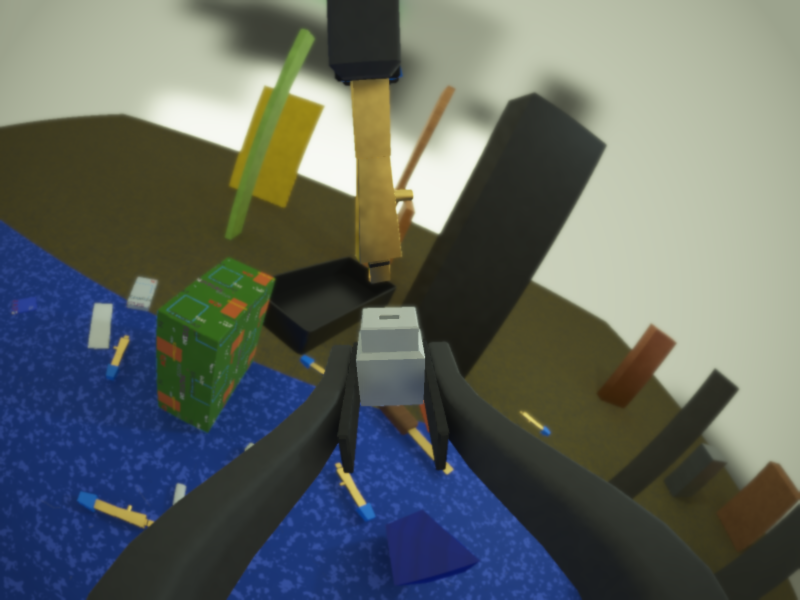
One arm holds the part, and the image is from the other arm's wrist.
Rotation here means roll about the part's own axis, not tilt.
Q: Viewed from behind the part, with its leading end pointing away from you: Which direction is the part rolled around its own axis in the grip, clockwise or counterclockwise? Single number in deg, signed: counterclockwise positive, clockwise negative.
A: 17
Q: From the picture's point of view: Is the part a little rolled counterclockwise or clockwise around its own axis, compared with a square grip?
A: Counterclockwise
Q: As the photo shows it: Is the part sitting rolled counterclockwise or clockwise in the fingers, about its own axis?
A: Counterclockwise
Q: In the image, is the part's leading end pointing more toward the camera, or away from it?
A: Away
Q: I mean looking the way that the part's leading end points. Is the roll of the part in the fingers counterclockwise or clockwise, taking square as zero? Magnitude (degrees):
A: Counterclockwise, 17 deg
